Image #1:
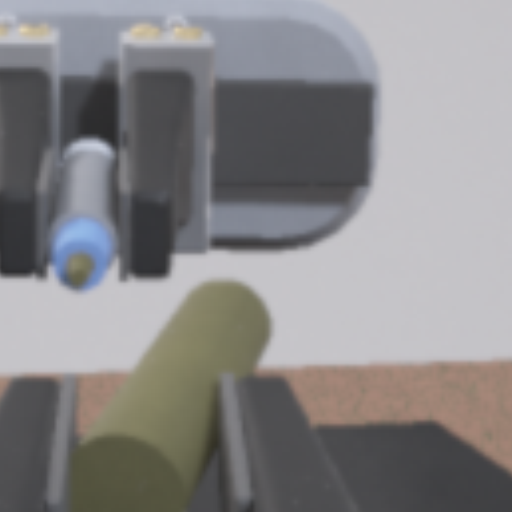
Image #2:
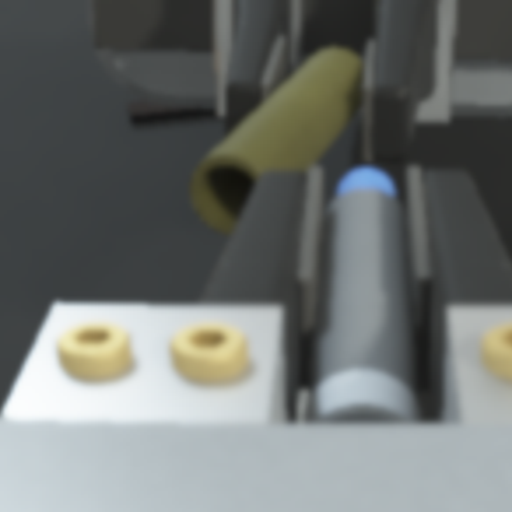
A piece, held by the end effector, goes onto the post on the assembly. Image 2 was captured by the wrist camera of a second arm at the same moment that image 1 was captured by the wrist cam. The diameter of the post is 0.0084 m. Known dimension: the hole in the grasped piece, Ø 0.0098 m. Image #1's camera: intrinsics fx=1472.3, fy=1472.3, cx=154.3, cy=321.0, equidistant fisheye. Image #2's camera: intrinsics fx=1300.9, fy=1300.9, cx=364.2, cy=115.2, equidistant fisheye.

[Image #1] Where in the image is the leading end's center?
(224, 324)
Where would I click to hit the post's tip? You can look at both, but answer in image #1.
(79, 278)
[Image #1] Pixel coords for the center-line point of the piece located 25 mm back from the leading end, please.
(186, 387)
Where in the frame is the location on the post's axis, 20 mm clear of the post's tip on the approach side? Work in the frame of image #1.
(74, 325)
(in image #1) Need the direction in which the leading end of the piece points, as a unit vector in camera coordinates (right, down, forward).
[0.22, -0.29, 0.93]
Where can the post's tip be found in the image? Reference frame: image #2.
(366, 177)
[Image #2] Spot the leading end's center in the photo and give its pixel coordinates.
(230, 196)
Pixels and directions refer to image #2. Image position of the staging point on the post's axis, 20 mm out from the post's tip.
(367, 129)
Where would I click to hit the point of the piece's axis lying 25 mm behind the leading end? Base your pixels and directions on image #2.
(284, 138)
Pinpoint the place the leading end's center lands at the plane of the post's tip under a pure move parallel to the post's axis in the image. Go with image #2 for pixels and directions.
(227, 208)
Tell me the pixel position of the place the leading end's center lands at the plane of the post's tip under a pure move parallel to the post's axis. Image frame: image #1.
(222, 314)
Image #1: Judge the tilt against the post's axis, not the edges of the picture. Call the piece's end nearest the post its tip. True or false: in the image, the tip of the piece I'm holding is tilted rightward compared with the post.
True
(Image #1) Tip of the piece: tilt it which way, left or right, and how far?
14° to the left
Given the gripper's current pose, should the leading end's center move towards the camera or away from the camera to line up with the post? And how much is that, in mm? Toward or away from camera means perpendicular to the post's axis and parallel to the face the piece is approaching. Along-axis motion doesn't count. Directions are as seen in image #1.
6.4 mm towards
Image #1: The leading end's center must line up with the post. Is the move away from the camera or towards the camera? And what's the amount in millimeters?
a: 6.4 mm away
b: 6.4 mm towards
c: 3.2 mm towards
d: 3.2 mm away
b
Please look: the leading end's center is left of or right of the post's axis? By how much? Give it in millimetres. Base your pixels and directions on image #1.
19.0 mm right
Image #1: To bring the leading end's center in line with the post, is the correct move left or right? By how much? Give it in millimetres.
19.0 mm left
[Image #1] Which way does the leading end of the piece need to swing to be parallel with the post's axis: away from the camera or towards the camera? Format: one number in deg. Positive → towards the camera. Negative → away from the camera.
2
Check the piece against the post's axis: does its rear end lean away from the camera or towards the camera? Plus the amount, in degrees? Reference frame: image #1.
2 degrees towards
